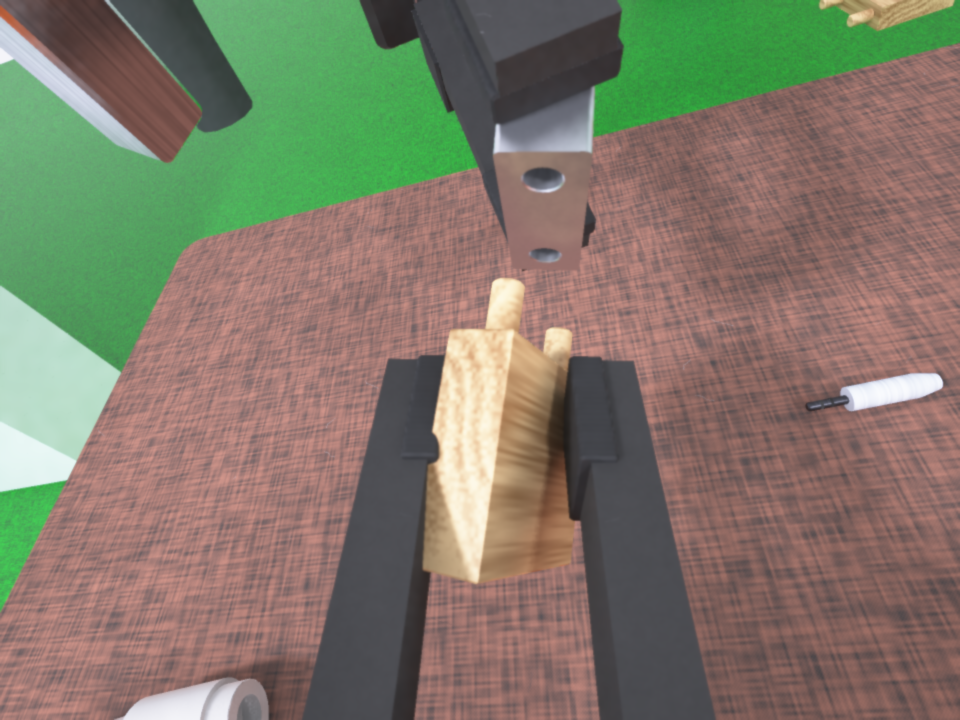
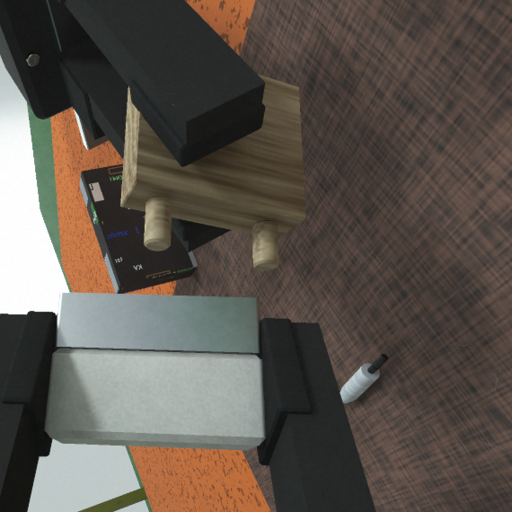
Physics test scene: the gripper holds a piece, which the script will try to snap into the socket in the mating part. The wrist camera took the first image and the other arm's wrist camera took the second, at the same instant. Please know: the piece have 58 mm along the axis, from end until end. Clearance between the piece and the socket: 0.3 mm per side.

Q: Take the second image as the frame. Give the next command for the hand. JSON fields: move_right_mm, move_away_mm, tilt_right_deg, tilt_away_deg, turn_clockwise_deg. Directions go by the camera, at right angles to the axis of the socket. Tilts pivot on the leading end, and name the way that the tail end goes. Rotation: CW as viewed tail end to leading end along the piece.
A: {"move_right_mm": -14.4, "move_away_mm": 0.1, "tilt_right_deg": -1, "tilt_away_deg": 4, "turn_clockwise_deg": 20}
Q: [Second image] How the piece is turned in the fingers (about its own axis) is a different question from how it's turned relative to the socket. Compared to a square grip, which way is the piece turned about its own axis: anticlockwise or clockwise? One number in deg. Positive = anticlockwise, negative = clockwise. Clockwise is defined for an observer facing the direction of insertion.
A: 25
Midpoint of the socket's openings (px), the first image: (544, 223)
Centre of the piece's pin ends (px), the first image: (537, 309)
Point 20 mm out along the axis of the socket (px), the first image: (538, 310)
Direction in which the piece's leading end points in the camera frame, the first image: [0.15, -0.96, 0.22]
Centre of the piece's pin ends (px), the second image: (213, 256)
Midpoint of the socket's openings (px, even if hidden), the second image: (158, 307)
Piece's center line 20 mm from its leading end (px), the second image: (214, 190)
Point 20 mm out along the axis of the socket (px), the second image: (160, 239)
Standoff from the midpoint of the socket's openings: 14.6 mm
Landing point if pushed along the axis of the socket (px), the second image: (214, 307)
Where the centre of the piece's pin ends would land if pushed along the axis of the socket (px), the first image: (540, 252)
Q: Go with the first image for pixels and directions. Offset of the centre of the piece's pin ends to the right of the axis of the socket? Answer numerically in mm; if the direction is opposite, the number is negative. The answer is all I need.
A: -0.3
